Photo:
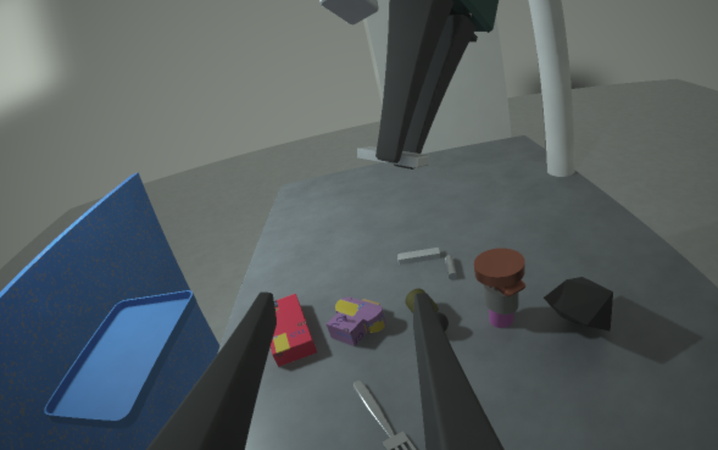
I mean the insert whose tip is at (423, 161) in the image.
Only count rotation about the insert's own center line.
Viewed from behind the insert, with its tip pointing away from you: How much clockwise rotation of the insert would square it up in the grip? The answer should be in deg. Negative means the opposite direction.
-20
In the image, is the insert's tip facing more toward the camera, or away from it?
toward
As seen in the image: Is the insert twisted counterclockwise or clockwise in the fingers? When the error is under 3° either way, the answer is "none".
counterclockwise
